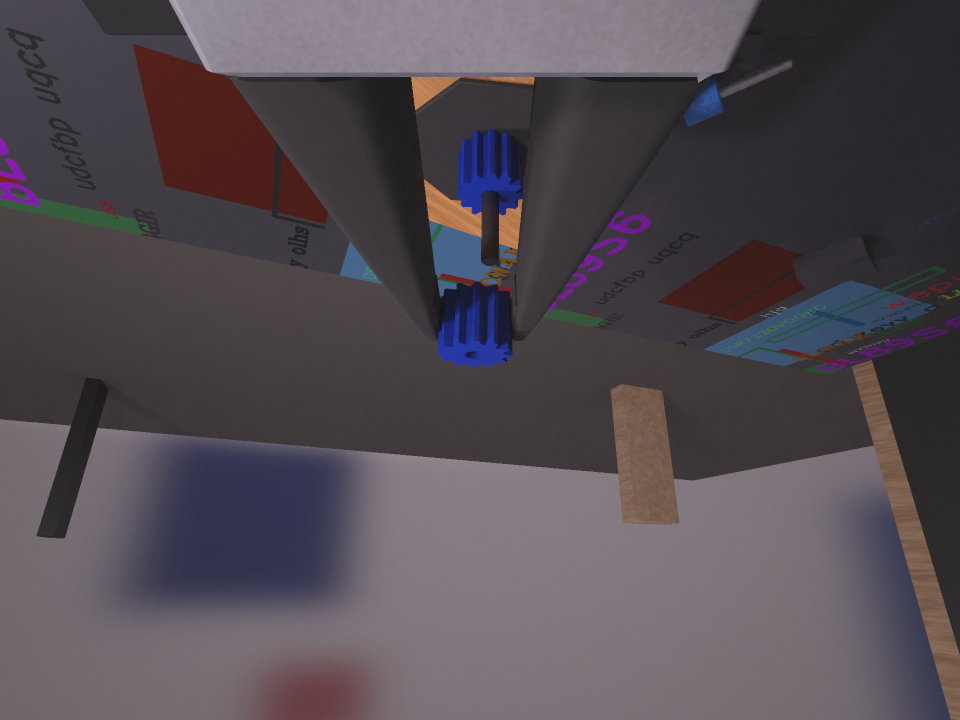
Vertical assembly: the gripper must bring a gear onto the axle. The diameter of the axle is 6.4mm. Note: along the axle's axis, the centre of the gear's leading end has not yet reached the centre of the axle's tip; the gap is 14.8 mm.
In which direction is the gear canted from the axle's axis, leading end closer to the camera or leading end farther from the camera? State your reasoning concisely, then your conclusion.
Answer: If it were straight, the gear would be seen about 61° from end-on
It's seen about 63° from end-on
Its tail end leans 63 - 61 = 2° farther from the camera, so its leading end points closer to the camera
=> Closer
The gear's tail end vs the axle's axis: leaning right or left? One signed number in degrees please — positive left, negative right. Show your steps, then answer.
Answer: Leading end at (476, 298)
20 mm back along its center line: (474, 354)
If it were straight, that would be at (475, 353)
The difference has a component of 0.8 px left
At about 3.08 px/mm, that's 0.8 / 3.08 = 0.3 mm
Its tail end leans asin(0.3 / 20) = 1° that way, so its leading end points right
=> 1
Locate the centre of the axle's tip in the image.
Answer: (490, 262)
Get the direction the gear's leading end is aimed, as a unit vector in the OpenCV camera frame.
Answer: [0.02, -0.94, 0.34]
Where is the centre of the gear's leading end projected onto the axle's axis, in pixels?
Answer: (490, 299)
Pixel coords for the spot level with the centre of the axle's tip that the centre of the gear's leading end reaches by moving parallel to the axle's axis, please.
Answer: (477, 261)
